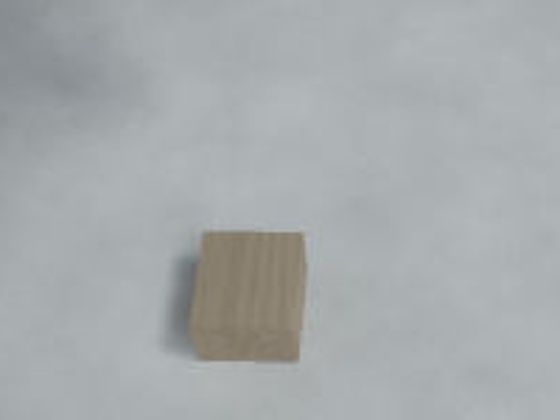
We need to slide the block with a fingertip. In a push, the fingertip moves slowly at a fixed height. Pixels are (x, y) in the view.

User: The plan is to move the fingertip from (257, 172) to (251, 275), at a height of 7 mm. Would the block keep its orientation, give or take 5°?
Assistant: Yes
